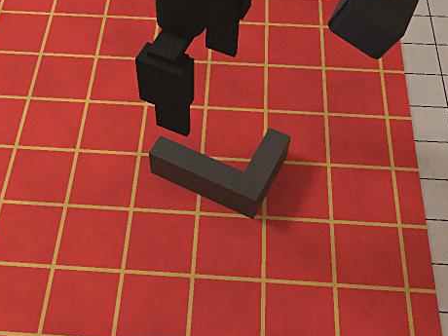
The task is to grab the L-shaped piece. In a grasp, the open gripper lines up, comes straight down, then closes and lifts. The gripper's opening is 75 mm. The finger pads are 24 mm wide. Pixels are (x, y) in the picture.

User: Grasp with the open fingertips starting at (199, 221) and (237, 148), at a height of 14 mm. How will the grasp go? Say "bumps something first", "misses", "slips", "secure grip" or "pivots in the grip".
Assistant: secure grip
